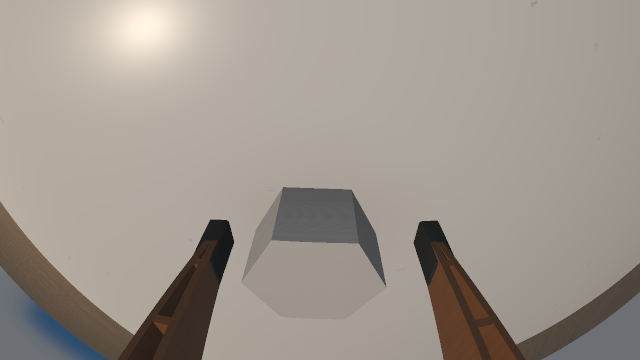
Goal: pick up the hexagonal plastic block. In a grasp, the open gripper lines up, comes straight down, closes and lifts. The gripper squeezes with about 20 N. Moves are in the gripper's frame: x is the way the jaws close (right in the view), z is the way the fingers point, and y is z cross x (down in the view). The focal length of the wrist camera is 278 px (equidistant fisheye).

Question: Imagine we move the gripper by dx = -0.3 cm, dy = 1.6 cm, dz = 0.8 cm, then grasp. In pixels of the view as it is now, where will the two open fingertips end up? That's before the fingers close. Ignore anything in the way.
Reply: (237, 243) and (400, 245)

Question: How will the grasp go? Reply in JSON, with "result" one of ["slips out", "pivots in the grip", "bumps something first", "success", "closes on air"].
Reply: {"result": "success"}

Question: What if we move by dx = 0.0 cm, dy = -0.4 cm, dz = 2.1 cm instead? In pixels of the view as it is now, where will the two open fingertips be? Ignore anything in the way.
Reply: (241, 198) and (407, 198)

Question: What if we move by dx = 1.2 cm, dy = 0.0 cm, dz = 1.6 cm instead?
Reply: (264, 211) and (430, 211)

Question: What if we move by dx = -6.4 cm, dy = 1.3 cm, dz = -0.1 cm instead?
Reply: (133, 242) and (277, 254)

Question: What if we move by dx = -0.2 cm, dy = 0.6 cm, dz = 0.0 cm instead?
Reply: (230, 241) and (408, 242)

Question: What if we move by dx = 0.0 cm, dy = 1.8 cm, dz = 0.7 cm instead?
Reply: (242, 248) and (405, 249)
